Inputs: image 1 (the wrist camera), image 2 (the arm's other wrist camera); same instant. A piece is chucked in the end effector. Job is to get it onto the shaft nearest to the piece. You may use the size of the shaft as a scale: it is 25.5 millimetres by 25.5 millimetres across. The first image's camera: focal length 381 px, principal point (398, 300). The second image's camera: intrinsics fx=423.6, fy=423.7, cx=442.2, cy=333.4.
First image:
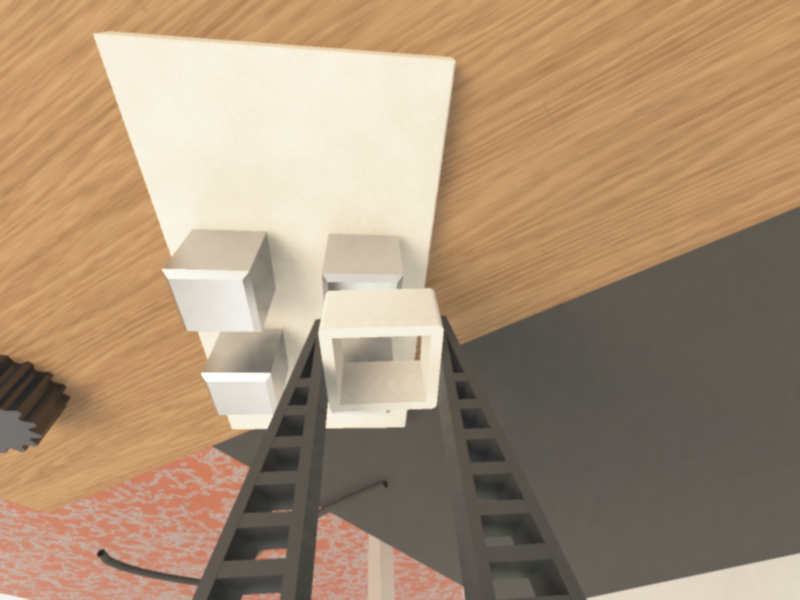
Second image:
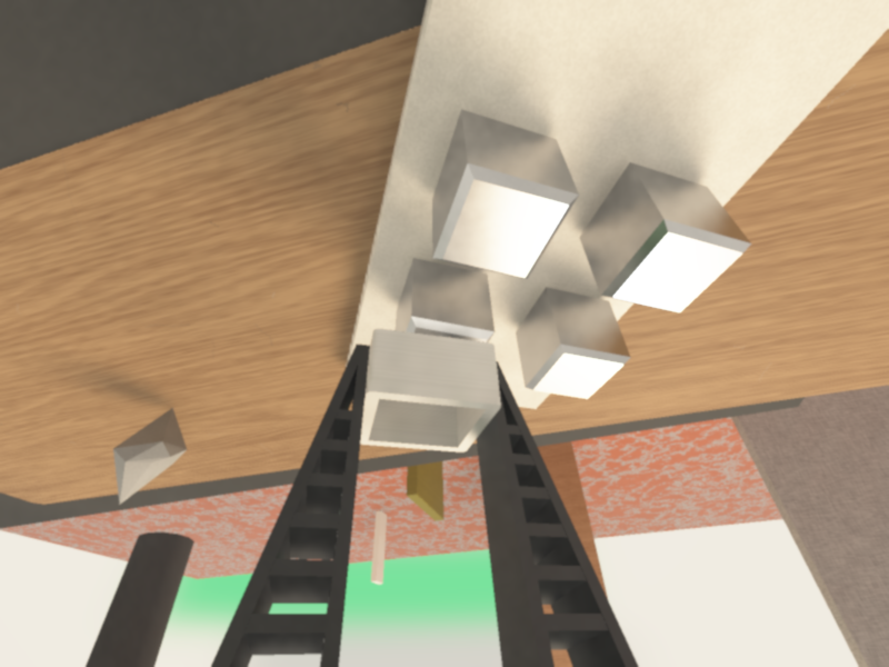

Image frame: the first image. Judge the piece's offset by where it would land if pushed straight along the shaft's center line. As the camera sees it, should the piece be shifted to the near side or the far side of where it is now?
the near side
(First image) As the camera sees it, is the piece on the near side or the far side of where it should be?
the far side
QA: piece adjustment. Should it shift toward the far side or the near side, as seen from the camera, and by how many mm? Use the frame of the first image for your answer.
Near side, 3 mm
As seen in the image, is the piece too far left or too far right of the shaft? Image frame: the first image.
Too far right
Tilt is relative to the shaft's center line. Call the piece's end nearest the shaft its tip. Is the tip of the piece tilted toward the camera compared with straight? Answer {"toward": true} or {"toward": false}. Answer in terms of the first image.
{"toward": false}
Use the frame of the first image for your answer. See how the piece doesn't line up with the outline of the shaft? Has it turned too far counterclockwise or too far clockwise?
counterclockwise
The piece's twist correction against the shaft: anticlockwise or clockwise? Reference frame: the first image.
The twist correction is clockwise.
